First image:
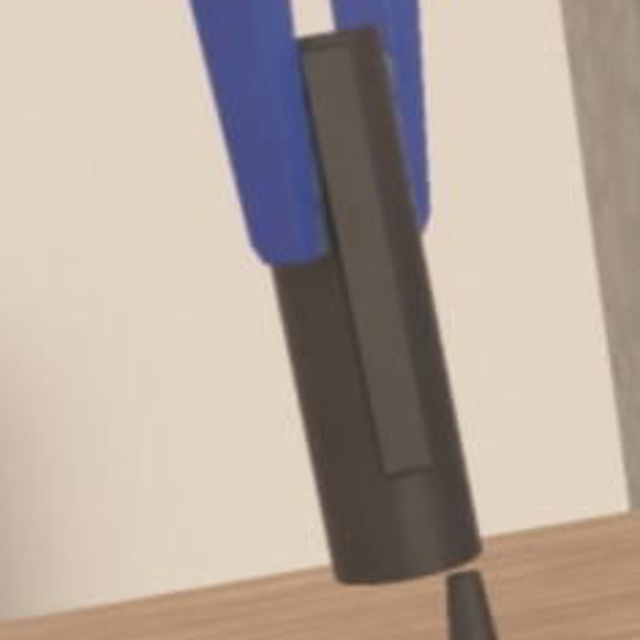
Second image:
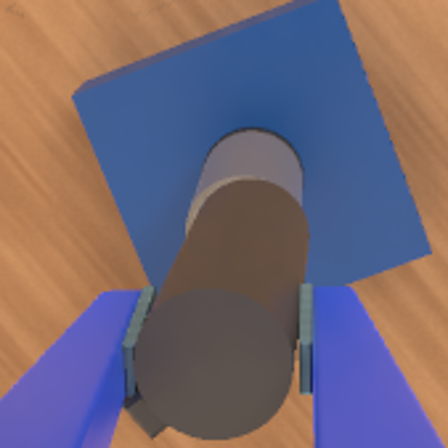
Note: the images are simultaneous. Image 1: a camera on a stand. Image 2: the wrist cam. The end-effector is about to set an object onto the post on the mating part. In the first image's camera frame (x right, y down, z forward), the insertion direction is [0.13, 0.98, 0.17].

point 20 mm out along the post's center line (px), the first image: (428, 340)
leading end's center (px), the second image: (251, 235)

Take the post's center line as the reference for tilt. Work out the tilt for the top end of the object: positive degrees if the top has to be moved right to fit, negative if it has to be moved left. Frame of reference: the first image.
+3°

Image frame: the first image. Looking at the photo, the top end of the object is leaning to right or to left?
left
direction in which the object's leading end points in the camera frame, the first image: [0.18, 0.97, 0.18]
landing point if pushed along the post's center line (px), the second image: (251, 234)

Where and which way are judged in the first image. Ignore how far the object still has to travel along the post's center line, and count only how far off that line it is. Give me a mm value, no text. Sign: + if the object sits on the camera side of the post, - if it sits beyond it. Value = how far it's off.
-5.0
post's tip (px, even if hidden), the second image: (233, 287)
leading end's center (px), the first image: (409, 566)
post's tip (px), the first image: (463, 574)
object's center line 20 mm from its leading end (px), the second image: (237, 282)
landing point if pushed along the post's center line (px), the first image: (410, 571)
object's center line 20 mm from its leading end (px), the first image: (363, 339)
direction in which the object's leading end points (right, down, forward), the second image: [0.08, -0.17, 0.98]
